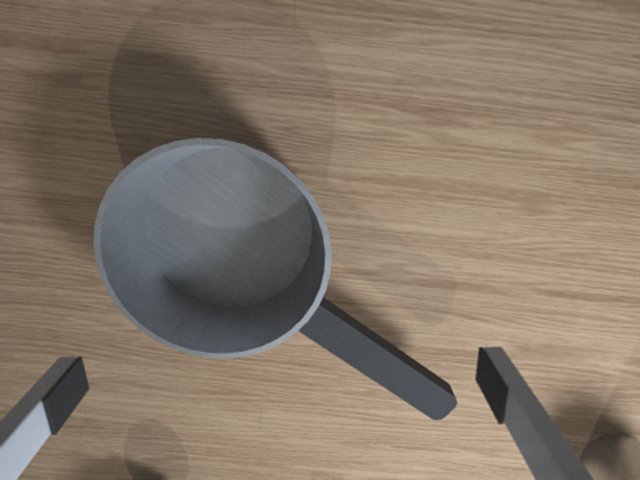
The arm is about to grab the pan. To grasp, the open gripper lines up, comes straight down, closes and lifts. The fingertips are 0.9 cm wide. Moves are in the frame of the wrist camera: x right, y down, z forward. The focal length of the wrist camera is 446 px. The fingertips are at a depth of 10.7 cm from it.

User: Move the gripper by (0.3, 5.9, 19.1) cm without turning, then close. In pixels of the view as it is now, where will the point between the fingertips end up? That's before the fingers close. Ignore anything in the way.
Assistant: (309, 374)

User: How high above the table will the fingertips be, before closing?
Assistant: 3.0 cm

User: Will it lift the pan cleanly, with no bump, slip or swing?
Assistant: No.

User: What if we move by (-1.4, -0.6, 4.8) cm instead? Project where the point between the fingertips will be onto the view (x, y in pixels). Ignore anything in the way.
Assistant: (251, 312)

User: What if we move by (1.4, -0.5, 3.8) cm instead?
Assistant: (333, 319)
